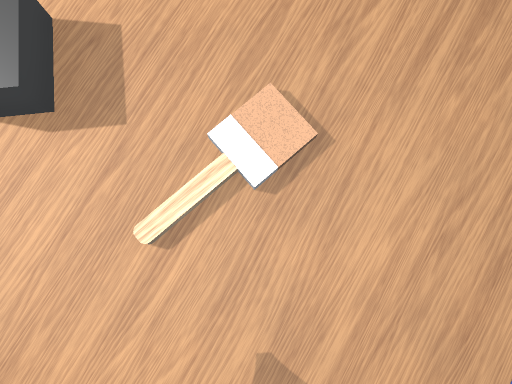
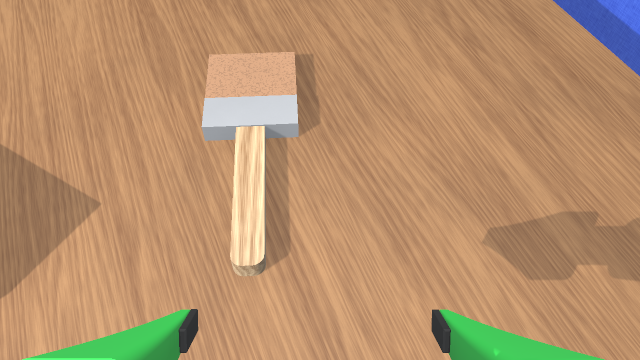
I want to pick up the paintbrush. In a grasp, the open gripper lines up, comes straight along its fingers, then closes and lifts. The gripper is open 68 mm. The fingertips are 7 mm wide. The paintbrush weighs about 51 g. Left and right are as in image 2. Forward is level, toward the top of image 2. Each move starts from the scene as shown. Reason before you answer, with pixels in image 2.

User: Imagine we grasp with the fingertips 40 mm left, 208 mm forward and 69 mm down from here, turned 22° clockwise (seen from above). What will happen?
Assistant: Open fingertips: (207, 34) and (303, 61)
Their height above the table: 41 mm
Way in: clear.
Between the pads: nothing. They close 37 mm to the side of it.
Answer: The fingers miss it, and close on air.

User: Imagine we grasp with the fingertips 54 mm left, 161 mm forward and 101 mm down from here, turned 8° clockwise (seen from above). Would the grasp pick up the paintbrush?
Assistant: Open fingertips: (177, 130) and (283, 142)
Their height above the table: 10 mm
Way in: clear.
The fingers overlap it by 6 mm from their tips.
Width at the pads: 17 mm
Once gripped, the pads press on it about 5° from head-on.
Weight: about 51 g
Center of mass: (251, 124)
The pads can hold that.
Answer: Yes

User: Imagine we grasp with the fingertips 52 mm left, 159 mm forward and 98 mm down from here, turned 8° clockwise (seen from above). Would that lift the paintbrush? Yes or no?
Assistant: Open fingertips: (180, 129) and (287, 142)
Their height above the table: 12 mm
Way in: clear.
The fingers overlap it by 3 mm from their tips.
Width at the pads: 17 mm
Once gripped, the pads press on it about 5° from head-on.
Weight: about 51 g
Center of mass: (251, 124)
The pads can hold that.
Answer: Yes

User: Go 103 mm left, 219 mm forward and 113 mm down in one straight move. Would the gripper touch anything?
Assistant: Path of the gripper's tip: (315, 319) to (171, 86)
Height above the table: 111 mm to -2 mm
After 227 mm, a finger hits the paintbrush at (234, 106).
Answer: Yes

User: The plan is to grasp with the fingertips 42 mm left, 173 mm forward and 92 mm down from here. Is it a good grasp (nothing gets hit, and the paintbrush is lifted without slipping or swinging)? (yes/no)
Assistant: Open fingertips: (196, 112) and (304, 112)
Their height above the table: 18 mm
Way in: clear.
Between the pads: nothing. They close 4 mm short of it.
Answer: no
